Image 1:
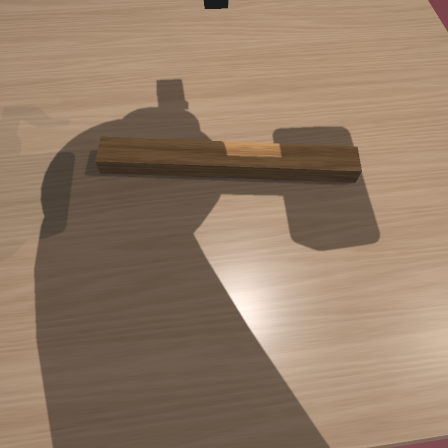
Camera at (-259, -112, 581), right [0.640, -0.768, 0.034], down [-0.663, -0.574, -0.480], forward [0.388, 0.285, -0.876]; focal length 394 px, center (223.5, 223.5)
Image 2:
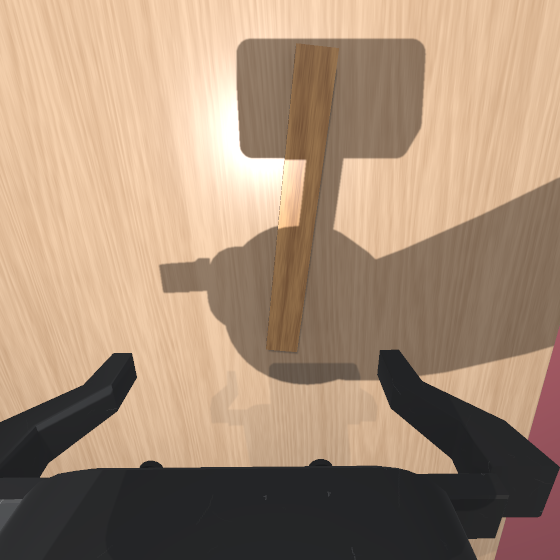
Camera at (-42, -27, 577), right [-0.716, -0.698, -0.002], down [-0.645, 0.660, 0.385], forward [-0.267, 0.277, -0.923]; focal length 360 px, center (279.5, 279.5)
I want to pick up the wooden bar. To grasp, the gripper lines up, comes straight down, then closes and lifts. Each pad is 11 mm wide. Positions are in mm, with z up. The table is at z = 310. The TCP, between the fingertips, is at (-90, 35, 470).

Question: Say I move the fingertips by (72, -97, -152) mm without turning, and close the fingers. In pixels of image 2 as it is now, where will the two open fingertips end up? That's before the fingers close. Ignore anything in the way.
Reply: (222, 57) and (362, 54)

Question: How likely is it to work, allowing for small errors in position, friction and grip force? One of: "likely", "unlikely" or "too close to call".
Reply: likely

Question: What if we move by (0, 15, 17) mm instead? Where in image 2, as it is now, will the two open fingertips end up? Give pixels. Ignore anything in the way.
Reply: (87, 425) and (355, 422)

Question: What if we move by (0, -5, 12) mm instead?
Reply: (130, 377) and (400, 374)

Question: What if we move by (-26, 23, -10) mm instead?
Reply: (162, 418) and (370, 416)

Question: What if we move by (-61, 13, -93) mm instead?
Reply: (254, 346) and (388, 344)

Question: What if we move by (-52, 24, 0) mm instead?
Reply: (204, 471) and (414, 469)

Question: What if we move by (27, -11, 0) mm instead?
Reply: (87, 299) and (352, 295)
